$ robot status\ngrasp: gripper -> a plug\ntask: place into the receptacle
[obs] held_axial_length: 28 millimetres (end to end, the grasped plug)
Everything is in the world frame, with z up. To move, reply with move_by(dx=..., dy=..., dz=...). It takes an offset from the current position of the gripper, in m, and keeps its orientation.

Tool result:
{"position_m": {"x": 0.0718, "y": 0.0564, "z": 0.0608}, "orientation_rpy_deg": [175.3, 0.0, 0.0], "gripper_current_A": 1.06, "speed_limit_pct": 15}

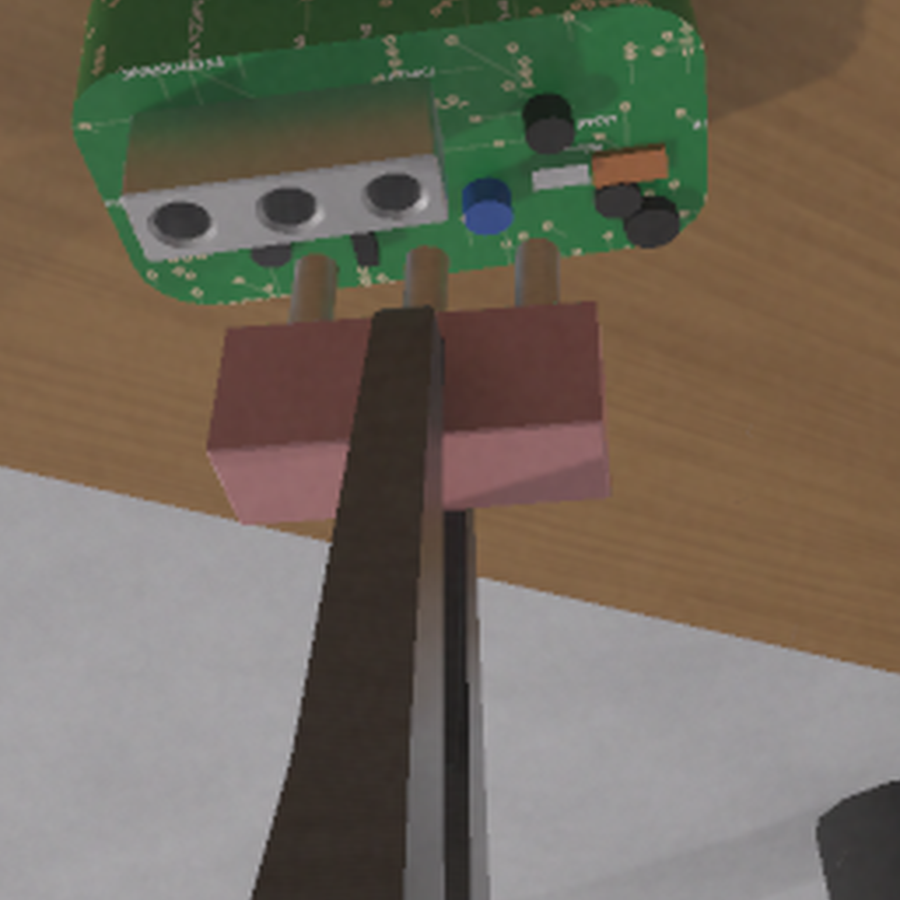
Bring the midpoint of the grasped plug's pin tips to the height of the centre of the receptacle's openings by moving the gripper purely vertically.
move_by(dx=0.0000, dy=0.0000, dz=-0.0111)
